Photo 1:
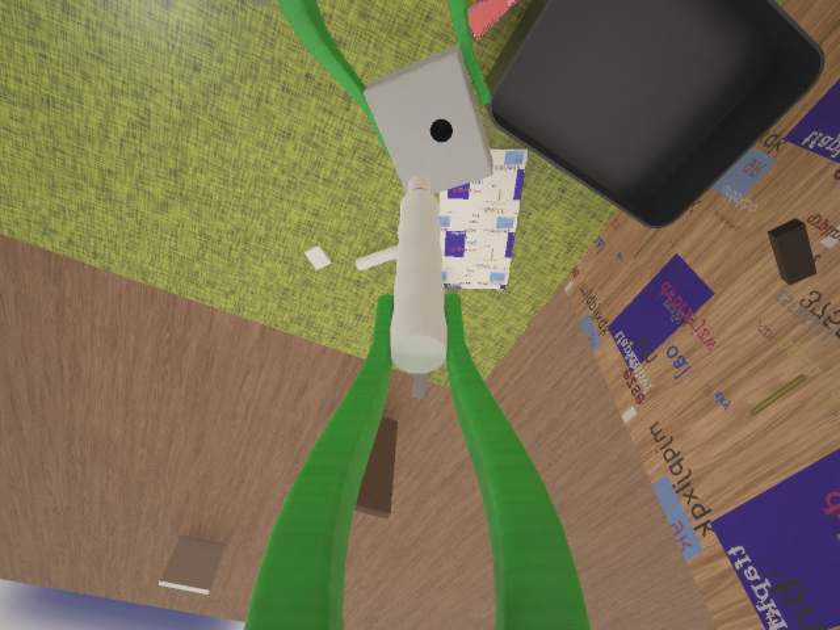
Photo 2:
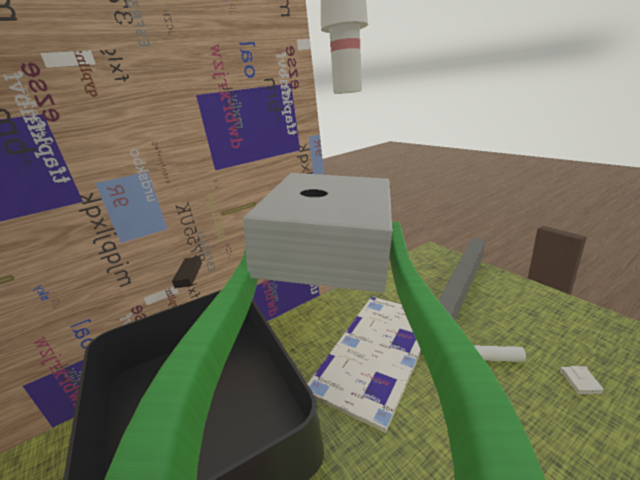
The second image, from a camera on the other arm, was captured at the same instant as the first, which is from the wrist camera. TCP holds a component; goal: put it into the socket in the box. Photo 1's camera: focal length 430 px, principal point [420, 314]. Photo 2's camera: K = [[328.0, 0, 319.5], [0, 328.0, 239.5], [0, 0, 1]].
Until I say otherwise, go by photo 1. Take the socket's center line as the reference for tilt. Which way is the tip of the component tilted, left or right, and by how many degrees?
Left, 7 degrees
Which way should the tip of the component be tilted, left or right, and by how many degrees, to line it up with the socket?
Right, 7 degrees
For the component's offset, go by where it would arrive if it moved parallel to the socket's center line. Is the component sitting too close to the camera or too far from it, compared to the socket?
Too far
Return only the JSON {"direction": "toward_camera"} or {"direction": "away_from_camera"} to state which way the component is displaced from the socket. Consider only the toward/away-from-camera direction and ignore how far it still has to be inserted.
{"direction": "away_from_camera"}
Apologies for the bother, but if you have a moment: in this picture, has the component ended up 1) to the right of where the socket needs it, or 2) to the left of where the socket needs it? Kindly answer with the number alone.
2
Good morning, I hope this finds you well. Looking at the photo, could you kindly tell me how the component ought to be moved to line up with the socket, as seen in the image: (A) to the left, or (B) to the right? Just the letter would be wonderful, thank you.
B
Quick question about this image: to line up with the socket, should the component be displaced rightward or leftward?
It should be displaced rightward.
